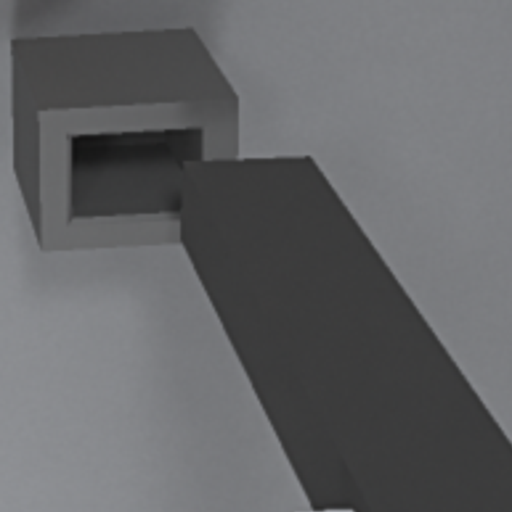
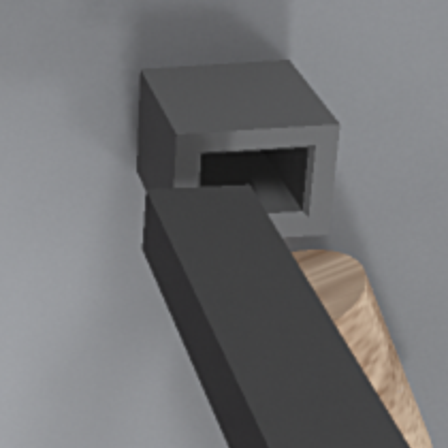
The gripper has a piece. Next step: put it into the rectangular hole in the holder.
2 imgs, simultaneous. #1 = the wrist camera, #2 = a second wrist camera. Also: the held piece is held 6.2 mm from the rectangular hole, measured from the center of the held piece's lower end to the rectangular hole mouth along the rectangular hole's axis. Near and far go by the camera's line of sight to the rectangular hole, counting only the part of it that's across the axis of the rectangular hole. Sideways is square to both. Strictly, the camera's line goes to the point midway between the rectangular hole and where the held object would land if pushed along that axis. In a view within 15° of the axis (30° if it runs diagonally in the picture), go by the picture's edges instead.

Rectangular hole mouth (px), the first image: [138, 176]
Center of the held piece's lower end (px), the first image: [244, 198]
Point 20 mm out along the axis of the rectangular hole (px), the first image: [188, 278]
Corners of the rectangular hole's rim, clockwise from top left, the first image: [72, 138], [205, 130], [203, 213], [73, 221]
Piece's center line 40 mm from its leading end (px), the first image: [392, 448]
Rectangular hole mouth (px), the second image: [254, 185]
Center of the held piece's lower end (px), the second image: [195, 217]
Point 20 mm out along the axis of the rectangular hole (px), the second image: [310, 277]
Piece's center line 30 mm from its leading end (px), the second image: [277, 375]
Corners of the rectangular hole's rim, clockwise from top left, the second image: [202, 156], [310, 149], [304, 214], [198, 220]
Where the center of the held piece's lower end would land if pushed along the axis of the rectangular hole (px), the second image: [181, 191]
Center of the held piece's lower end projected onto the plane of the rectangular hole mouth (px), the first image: [227, 169]

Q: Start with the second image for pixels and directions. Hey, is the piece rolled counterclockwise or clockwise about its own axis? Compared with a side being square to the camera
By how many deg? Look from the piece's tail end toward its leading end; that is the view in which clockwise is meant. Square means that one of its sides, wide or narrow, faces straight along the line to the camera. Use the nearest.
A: Clockwise, 26°
